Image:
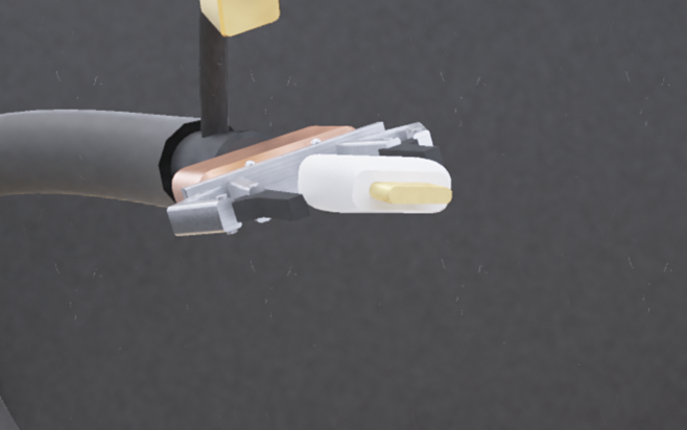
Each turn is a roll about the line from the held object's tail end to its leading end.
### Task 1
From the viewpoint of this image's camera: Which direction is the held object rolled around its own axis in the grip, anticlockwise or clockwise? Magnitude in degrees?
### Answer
19 degrees clockwise
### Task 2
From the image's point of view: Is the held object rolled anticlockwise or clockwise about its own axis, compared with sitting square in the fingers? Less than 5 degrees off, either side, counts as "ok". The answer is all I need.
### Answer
Clockwise
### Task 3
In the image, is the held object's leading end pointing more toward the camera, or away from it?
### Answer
Toward
